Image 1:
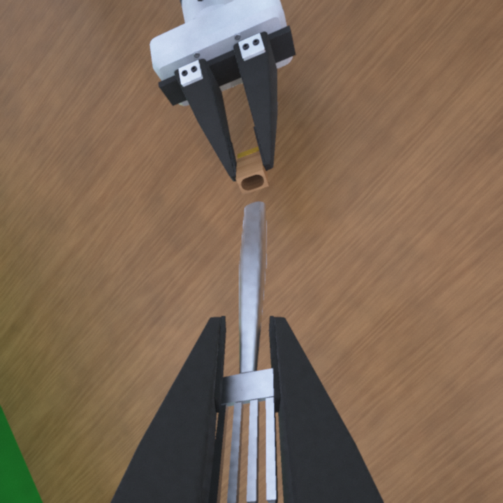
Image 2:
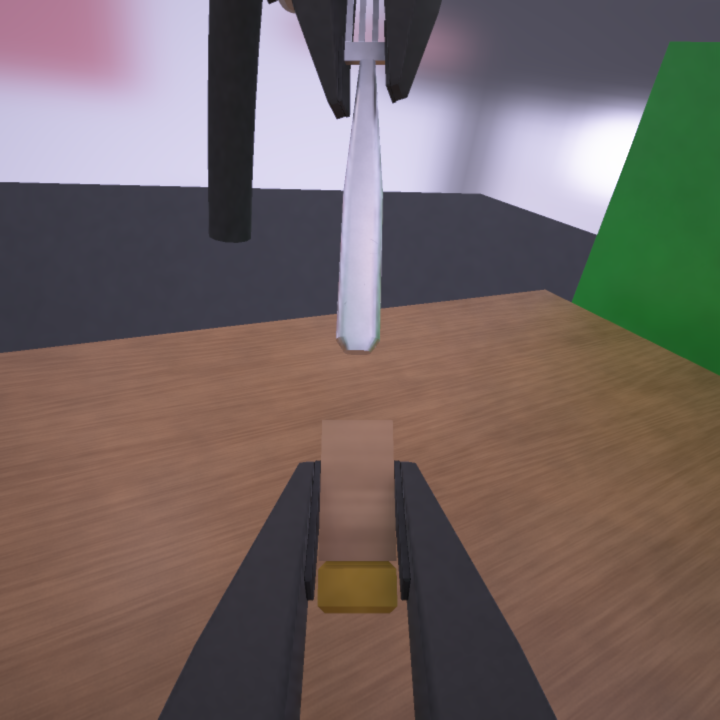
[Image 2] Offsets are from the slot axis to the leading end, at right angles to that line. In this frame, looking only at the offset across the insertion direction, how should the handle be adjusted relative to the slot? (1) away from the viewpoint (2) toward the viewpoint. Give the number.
2

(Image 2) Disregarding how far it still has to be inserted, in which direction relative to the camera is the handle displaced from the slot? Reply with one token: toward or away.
away

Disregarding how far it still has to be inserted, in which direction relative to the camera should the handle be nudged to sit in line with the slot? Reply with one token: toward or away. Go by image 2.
toward

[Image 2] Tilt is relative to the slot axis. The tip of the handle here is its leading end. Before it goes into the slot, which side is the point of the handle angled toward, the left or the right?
It's angled toward the left.

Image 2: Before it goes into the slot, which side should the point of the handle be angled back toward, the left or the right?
It should be angled back toward the right.

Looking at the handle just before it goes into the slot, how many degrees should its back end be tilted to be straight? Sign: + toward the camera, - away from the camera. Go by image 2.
-2°

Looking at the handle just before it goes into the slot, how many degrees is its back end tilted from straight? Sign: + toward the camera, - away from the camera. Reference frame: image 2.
+2°
